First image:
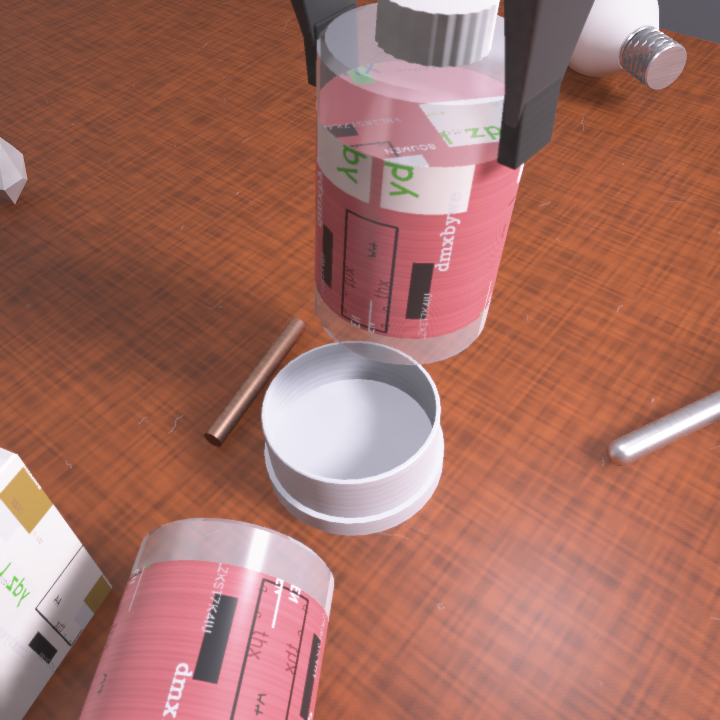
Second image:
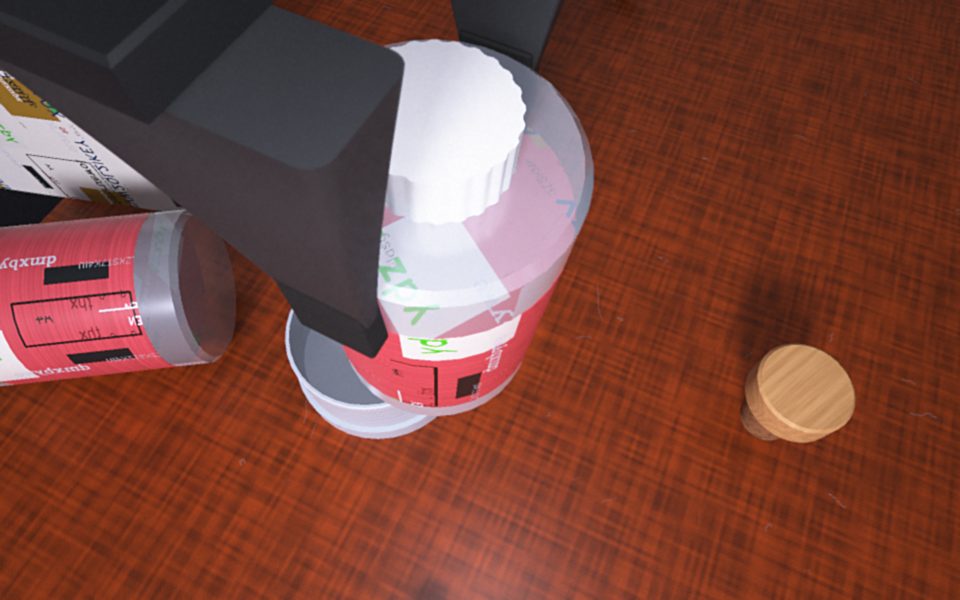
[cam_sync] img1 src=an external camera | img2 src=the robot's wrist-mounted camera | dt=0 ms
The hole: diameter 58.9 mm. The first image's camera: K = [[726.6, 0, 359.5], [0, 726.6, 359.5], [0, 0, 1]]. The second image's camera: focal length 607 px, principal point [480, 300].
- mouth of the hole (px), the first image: [350, 405]
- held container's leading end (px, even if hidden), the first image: [399, 306]
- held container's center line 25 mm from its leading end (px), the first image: [407, 246]
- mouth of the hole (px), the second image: [371, 325]
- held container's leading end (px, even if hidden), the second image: [437, 325]
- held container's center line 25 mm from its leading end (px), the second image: [437, 294]
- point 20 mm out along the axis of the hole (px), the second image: [361, 299]
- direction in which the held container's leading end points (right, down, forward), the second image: [-0.06, 0.38, 0.92]
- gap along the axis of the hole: 25.5 mm
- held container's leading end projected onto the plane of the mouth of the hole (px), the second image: [441, 356]
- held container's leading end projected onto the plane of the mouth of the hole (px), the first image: [400, 356]
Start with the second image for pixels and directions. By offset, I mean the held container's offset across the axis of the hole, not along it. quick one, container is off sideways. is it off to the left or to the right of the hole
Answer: to the right
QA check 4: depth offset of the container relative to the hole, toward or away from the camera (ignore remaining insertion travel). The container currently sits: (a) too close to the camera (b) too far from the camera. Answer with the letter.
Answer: a
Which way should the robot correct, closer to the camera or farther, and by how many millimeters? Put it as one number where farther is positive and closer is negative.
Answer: +19.0 mm
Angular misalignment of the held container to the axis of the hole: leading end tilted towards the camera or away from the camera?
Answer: away
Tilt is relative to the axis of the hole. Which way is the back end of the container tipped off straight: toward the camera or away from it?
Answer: The back end is tipped toward the camera.
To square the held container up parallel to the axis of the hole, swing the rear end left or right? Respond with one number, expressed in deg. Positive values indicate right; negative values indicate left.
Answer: -2
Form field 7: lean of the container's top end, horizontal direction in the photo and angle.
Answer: Right, 2°
